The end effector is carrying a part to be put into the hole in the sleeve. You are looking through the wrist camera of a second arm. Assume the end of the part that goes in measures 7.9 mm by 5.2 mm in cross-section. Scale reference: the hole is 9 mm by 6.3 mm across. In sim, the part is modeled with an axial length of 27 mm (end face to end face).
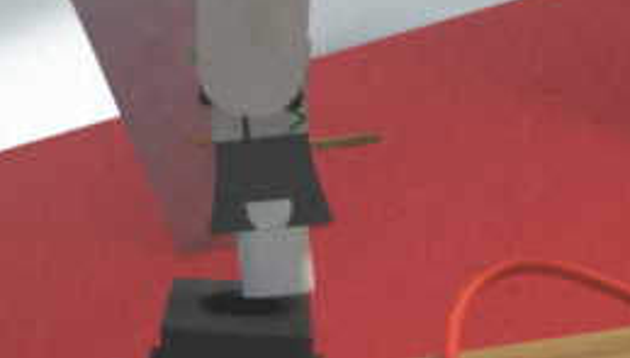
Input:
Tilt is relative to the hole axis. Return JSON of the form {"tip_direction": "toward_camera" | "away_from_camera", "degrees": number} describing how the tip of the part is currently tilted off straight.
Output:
{"tip_direction": "toward_camera", "degrees": 19}
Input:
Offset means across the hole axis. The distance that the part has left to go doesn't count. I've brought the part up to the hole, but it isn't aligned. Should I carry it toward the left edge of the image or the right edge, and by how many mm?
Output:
The left edge, 4 mm
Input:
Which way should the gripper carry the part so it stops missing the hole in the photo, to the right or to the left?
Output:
It should carry it to the left.
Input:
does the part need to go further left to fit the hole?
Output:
yes
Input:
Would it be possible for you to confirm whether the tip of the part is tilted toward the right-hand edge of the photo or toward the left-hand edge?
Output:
It is tilted toward the right-hand edge.
